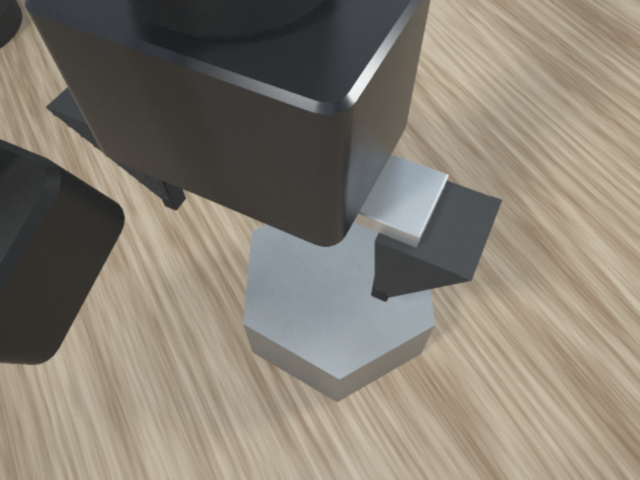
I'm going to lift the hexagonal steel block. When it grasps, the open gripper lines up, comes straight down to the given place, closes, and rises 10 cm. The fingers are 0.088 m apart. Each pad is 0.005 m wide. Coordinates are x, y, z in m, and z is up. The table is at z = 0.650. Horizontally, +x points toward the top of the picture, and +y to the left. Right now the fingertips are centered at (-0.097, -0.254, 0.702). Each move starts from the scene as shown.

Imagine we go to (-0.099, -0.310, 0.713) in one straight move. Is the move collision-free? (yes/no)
yes

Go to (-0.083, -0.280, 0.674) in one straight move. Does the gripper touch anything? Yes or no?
Yes

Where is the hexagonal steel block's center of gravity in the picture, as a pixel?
(337, 292)

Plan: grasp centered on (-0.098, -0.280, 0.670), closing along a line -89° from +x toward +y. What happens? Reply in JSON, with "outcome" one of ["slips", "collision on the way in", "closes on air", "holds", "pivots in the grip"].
{"outcome": "holds"}

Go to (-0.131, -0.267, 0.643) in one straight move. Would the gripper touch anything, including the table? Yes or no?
Yes
